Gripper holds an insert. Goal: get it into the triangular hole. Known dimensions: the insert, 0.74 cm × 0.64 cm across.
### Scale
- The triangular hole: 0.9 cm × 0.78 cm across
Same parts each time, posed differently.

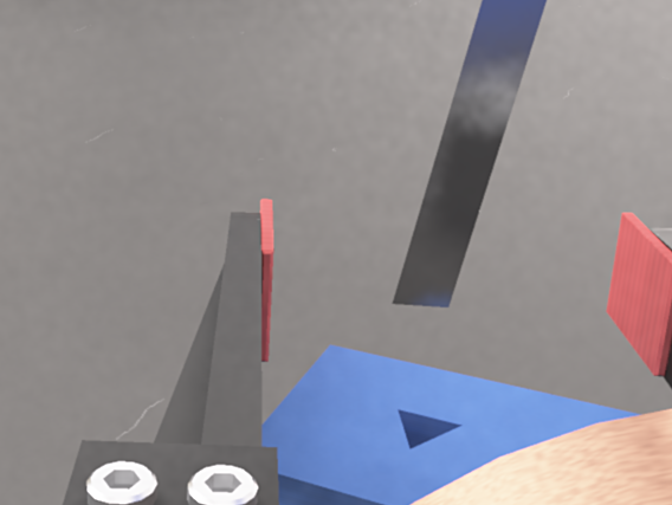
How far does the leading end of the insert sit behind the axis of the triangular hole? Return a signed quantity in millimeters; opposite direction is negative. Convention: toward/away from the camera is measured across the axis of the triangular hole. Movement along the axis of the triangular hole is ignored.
-4.2

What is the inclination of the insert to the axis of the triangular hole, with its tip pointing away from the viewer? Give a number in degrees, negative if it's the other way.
-2

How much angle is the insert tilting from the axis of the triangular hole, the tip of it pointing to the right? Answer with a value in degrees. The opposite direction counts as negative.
-14
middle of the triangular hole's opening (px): [423, 427]
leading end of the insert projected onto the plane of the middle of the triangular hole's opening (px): [409, 445]

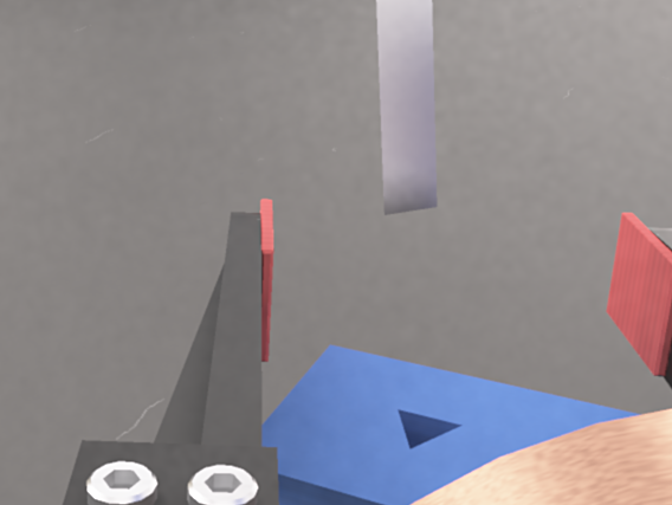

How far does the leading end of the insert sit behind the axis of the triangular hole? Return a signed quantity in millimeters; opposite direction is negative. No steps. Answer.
8.0

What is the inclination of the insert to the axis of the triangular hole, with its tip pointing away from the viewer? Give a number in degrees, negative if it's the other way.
-8

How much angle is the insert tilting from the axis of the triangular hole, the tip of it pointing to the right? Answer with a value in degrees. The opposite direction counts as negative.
3
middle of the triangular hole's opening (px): [423, 427]
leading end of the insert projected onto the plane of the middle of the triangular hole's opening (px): [399, 392]

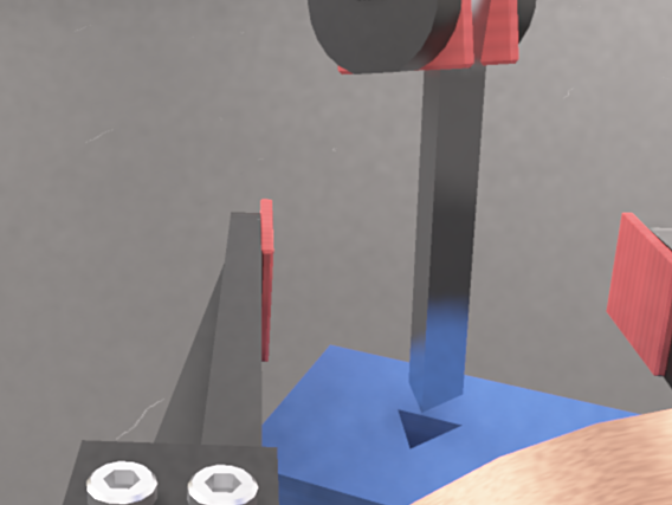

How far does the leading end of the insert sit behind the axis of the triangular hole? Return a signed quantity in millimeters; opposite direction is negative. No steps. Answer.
2.7

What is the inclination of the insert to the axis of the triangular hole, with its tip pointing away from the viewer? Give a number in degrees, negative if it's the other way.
-1

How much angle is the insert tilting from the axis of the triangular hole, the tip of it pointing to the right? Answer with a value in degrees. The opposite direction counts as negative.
-1
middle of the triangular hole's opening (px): [423, 427]
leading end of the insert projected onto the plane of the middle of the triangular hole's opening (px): [430, 416]

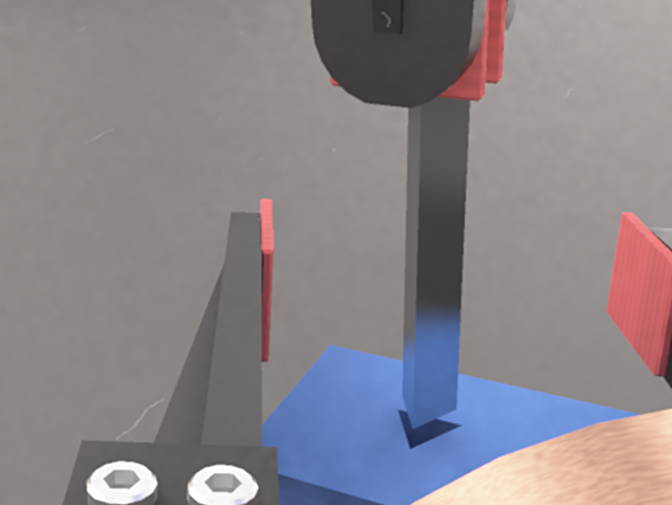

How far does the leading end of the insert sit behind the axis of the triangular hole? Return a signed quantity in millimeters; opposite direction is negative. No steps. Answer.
0.0

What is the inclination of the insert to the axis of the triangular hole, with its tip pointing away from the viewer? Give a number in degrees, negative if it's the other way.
0

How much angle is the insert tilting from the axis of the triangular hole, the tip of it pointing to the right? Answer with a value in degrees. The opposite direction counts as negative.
0
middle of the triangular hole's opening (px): [423, 427]
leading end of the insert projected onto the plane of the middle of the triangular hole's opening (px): [423, 427]
